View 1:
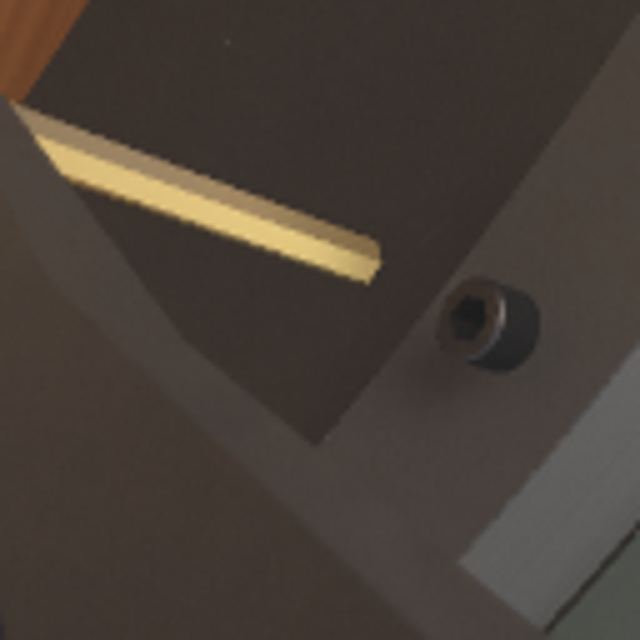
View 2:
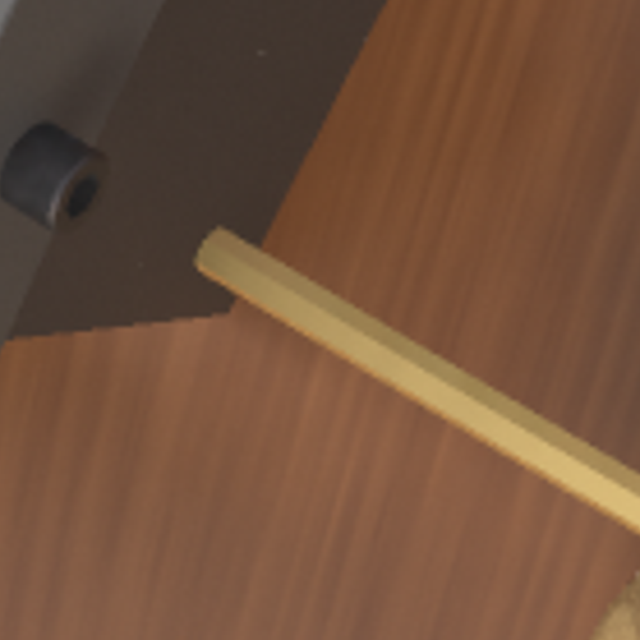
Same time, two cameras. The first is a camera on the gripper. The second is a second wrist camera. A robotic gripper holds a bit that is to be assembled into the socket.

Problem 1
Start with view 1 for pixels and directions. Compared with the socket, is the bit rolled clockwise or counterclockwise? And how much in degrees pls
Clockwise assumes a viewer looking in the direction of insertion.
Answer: Can't tell exactly from this view: probably between 4.0° clockwise and 27.0° counterclockwise. I'd look again from closer, or from another side.
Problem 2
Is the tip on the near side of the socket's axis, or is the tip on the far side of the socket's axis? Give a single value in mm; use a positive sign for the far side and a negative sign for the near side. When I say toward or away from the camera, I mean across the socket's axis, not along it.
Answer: +6
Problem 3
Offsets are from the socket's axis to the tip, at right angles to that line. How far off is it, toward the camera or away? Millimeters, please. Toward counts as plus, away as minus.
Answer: -6 mm
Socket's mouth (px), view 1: x=468, y=318
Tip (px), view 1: x=366, y=262
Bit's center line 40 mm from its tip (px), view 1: x=40, y=142
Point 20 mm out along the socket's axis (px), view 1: x=331, y=271
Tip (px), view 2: x=207, y=247
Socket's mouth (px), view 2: x=82, y=196
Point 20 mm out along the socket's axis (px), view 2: x=266, y=308
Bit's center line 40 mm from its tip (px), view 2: x=597, y=480
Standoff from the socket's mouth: 10 mm
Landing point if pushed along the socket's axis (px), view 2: x=116, y=192
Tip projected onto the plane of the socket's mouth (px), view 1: x=434, y=286
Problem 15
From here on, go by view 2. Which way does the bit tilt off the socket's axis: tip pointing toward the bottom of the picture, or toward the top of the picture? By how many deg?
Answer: Up, 0.1°
